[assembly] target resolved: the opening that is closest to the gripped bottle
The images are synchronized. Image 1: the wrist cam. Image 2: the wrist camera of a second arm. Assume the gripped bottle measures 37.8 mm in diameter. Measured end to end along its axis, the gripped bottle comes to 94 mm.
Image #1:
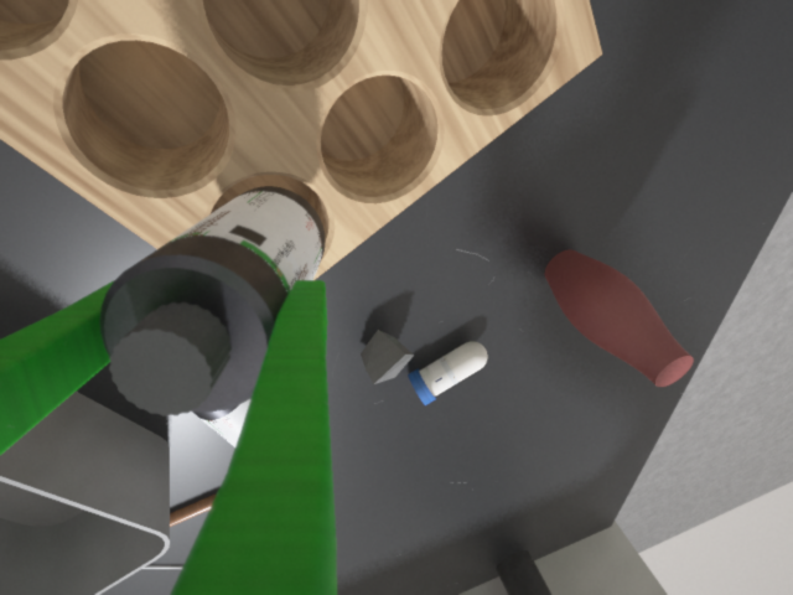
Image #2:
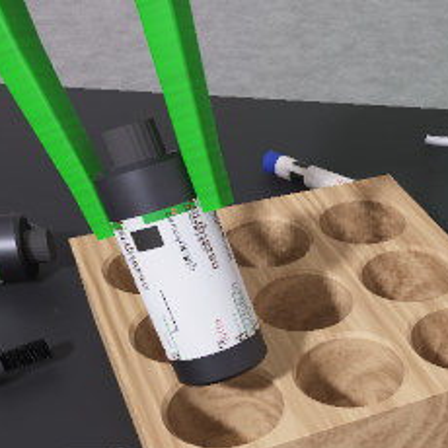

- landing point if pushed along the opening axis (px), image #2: [229, 393]
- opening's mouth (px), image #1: [271, 233]
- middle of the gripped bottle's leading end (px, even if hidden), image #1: [275, 236]
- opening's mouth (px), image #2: [225, 403]
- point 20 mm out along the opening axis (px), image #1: [280, 260]
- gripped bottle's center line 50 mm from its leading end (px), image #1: [233, 286]
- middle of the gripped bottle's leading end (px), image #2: [225, 368]
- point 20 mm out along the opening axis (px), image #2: [218, 366]
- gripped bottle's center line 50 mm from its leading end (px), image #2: [176, 248]
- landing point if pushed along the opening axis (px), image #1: [269, 218]
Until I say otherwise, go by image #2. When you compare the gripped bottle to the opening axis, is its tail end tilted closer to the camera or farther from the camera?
farther
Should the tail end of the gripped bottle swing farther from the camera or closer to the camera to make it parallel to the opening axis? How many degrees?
closer, 24°
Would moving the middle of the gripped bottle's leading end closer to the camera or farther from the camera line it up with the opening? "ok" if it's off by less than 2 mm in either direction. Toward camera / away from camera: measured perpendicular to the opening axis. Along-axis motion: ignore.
closer
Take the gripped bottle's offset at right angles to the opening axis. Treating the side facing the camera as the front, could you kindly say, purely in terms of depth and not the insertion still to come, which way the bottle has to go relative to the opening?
Toward the front
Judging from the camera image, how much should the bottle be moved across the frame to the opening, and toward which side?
2.5 mm toward the left
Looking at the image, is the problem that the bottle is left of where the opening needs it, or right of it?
It's right of it.
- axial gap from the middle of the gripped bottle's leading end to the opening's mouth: 13.5 mm
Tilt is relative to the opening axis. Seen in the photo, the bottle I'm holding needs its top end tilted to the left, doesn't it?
No
